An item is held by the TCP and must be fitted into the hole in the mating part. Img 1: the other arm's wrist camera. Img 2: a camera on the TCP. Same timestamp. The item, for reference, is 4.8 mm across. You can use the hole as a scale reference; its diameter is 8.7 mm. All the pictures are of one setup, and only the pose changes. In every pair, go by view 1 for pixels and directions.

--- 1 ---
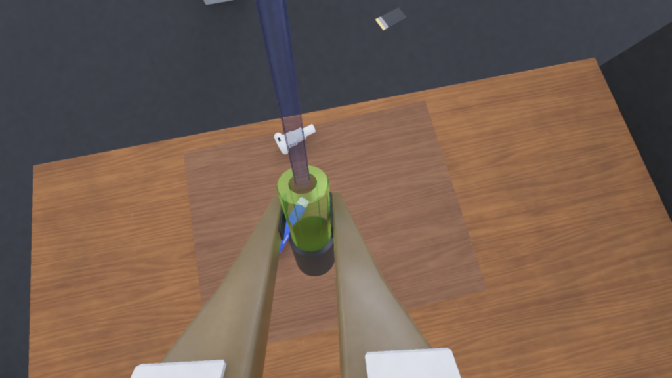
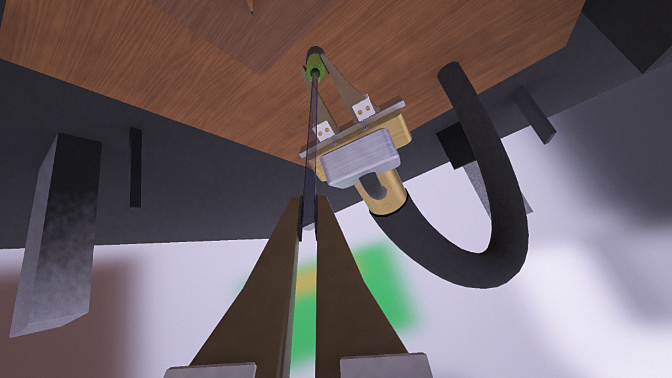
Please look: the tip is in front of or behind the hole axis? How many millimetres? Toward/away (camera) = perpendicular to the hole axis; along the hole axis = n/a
0 mm

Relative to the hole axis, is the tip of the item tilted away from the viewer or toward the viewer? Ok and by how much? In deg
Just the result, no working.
0 degrees

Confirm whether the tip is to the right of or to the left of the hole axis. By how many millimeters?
0 mm

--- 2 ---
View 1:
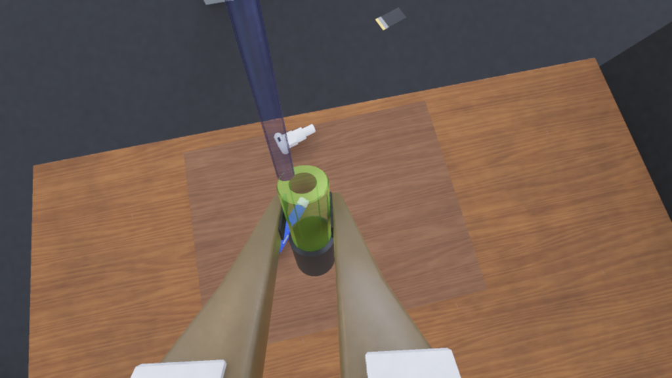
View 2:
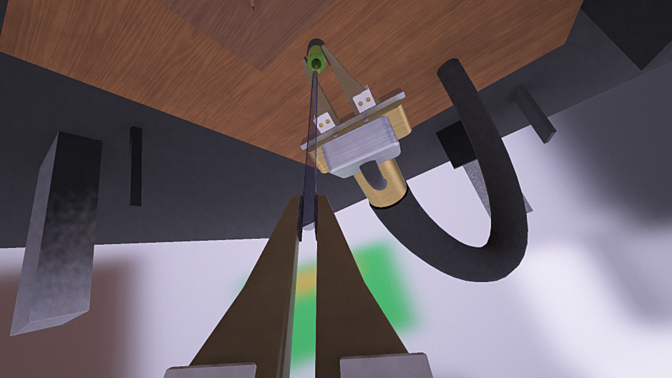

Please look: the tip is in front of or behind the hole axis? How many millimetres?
In front, 3 mm

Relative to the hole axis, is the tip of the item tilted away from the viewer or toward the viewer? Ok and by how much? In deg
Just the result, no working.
0 degrees

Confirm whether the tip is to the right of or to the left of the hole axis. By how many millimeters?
Left, 4 mm

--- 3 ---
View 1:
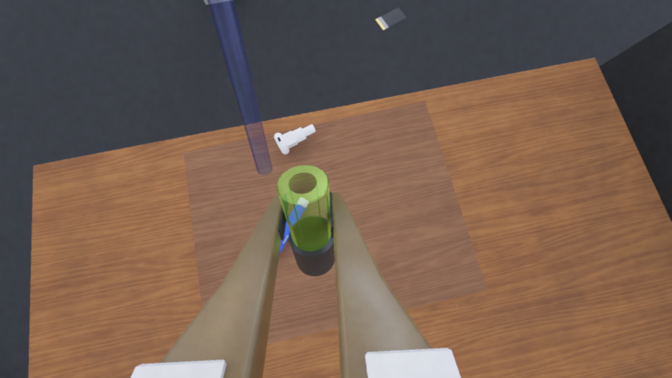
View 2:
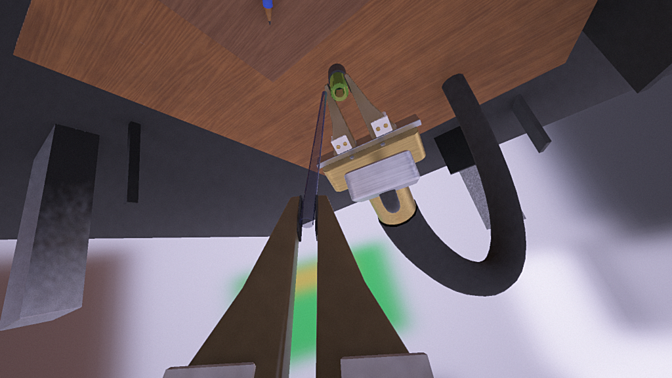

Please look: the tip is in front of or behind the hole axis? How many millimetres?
Behind, 9 mm

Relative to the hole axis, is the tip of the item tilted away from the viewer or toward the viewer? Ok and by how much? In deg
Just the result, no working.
Toward, 6 degrees

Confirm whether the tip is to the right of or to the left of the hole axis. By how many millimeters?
Left, 10 mm

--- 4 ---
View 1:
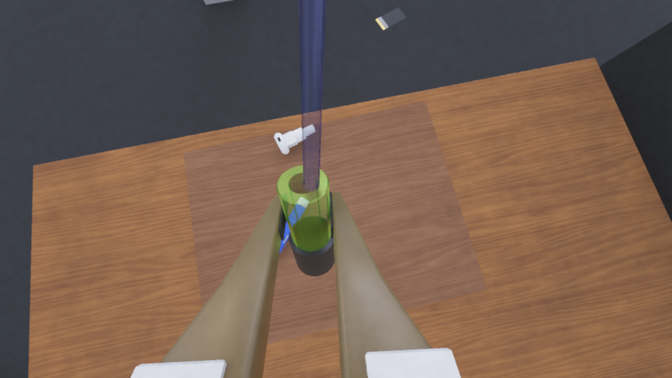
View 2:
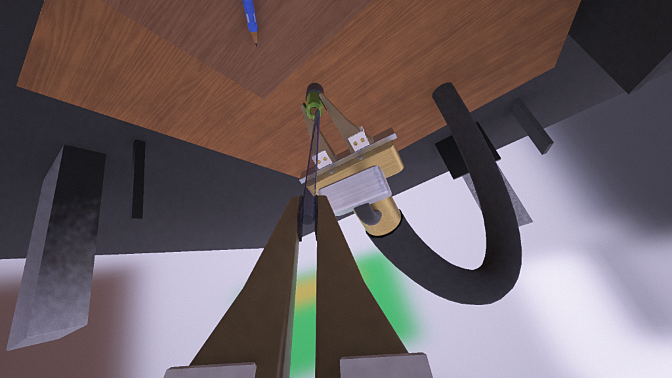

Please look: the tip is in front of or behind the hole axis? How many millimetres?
In front, 3 mm

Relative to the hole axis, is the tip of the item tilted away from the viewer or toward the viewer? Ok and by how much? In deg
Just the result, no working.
Toward, 9 degrees

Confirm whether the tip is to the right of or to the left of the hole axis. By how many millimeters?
Right, 2 mm

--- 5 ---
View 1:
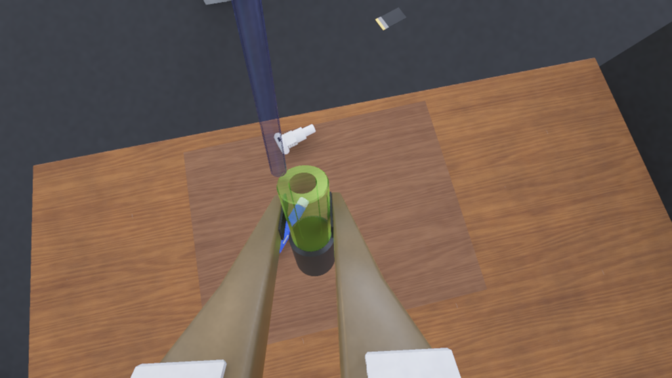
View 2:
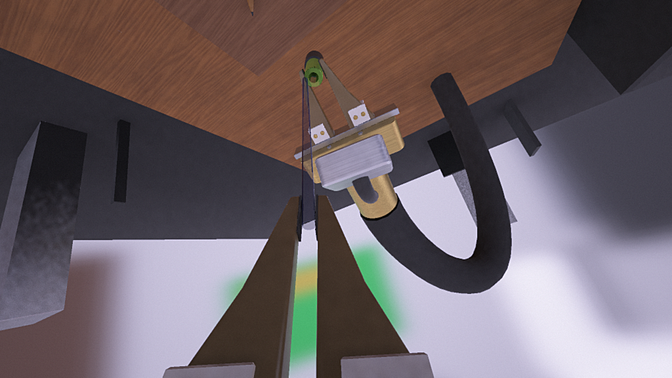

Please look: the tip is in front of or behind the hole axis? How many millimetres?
Behind, 4 mm

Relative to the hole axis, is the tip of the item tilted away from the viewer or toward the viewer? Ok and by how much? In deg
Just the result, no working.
Away, 1 degree

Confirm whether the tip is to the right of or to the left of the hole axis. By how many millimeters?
Left, 6 mm

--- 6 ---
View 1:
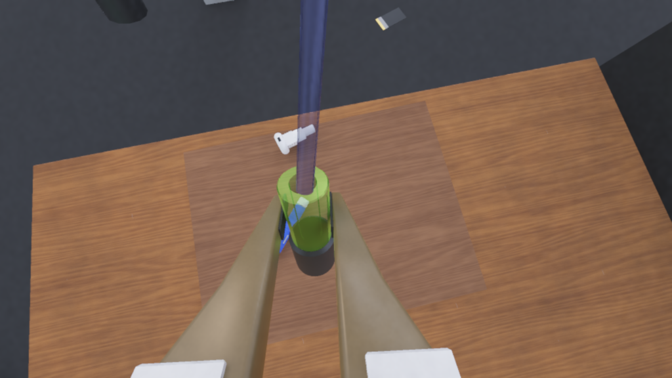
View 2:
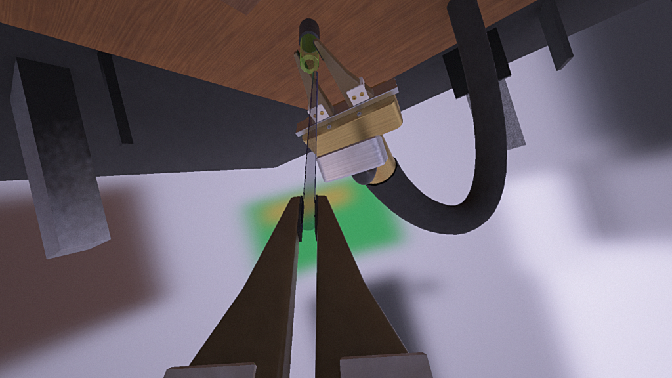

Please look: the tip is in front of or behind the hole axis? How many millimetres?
In front, 7 mm

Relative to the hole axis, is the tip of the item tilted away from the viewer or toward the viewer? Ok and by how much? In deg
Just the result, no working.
Toward, 14 degrees

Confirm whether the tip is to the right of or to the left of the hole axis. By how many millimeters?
0 mm
